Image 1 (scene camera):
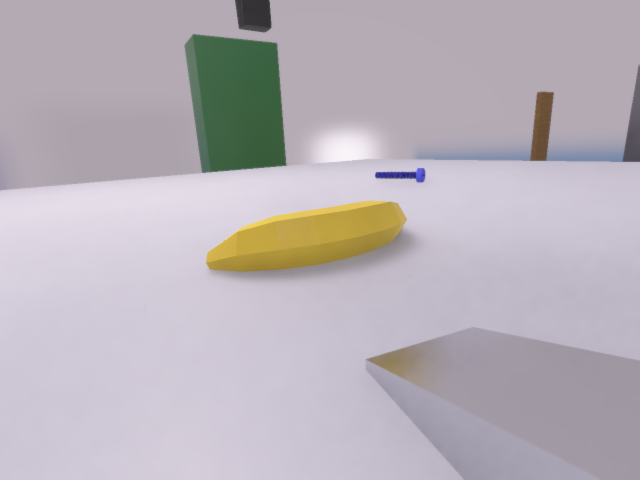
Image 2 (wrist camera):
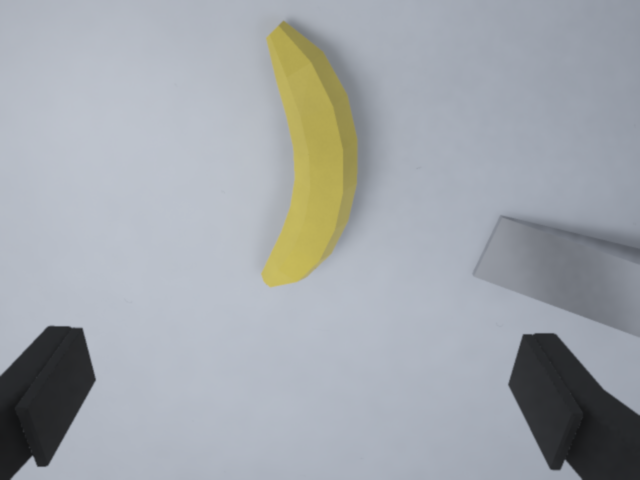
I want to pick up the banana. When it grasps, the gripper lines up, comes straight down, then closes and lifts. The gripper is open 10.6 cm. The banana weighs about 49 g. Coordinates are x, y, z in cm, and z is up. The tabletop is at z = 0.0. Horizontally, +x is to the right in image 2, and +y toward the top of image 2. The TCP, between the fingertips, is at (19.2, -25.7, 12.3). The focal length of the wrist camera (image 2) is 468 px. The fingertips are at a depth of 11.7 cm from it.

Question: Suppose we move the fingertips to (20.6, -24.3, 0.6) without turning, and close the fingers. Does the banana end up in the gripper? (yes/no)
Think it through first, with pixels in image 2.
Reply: Open fingertips: (222, 153) and (454, 159)
Their height above the table: 0.6 cm
Way in: clear.
The fingers overlap it by 1.8 cm from their tips.
Width at the pads: 2.8 cm
Once gripped, the pads press on it head-on.
Weight: about 49 g
Center of mass: (312, 179), 1.3 cm horizontally from the middle of where it's gripped
The pads can hold that.
Answer: yes

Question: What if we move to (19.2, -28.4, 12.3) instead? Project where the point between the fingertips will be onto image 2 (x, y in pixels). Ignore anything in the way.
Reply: (306, 430)

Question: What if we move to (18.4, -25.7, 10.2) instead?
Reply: (280, 307)

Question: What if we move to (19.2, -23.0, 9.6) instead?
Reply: (304, 213)

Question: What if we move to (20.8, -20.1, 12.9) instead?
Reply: (387, 144)

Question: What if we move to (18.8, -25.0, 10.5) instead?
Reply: (290, 294)

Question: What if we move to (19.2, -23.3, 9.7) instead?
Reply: (305, 224)

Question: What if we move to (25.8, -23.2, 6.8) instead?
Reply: (505, 183)
